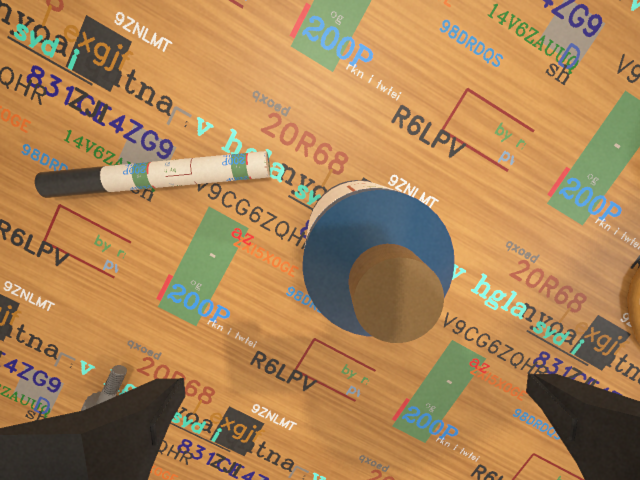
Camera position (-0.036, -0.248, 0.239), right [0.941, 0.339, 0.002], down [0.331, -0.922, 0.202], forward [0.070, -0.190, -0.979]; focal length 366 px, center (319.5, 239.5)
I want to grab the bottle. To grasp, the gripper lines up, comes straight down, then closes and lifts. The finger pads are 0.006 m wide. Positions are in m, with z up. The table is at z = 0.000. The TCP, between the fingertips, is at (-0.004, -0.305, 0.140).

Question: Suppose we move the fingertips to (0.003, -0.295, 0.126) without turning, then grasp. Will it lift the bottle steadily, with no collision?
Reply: No
